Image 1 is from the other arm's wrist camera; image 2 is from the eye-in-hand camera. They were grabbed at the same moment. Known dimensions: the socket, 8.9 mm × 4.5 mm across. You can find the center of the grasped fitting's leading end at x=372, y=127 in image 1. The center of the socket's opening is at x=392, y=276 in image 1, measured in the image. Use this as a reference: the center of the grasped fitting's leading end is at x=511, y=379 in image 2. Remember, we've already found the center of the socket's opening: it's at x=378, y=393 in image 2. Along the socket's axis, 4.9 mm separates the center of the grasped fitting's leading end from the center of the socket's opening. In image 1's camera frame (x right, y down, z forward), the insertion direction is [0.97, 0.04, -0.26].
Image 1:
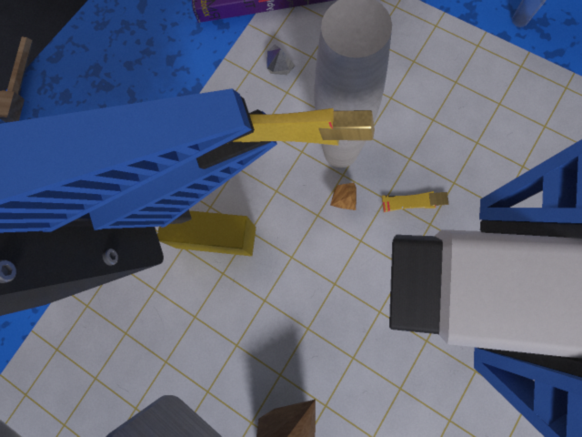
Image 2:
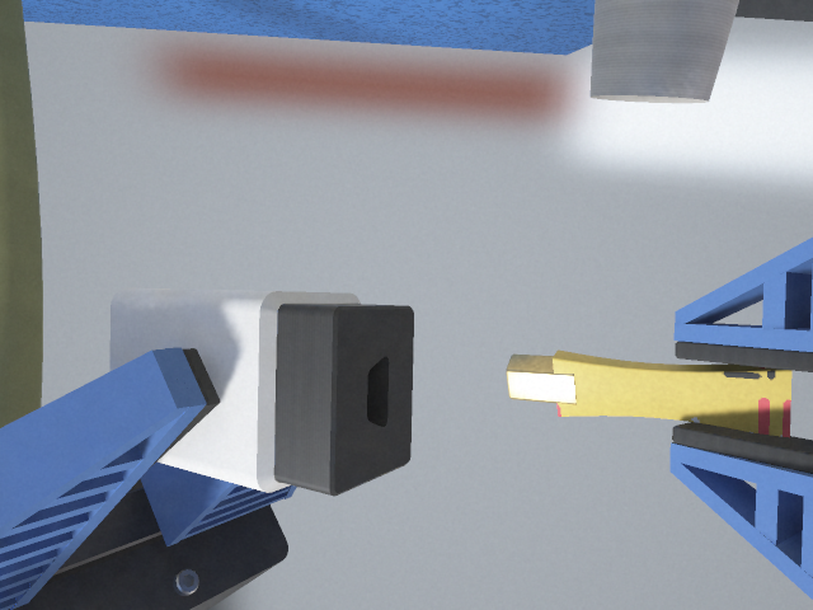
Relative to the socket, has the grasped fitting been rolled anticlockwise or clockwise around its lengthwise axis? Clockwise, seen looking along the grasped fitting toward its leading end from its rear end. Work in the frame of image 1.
Anticlockwise
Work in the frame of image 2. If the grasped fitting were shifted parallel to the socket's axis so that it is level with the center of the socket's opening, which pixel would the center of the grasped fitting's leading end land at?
x=483, y=377
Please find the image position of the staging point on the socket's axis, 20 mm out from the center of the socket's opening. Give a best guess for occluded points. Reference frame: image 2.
x=536, y=414
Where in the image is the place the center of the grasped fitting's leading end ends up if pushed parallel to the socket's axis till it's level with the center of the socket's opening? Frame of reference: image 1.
x=397, y=126
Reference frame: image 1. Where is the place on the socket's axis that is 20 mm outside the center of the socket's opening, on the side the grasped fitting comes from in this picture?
x=298, y=270
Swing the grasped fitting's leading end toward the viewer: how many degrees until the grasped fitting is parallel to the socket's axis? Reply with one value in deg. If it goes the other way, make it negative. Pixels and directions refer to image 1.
-1.5
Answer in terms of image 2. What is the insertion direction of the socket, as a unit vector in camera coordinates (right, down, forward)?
[-0.85, -0.03, 0.53]
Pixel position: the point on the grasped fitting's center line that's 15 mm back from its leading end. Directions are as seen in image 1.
x=302, y=127
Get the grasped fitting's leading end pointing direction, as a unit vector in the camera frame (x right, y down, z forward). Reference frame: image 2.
[-0.86, -0.01, 0.51]
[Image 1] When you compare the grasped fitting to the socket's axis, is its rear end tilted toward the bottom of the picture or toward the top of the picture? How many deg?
1.1° up
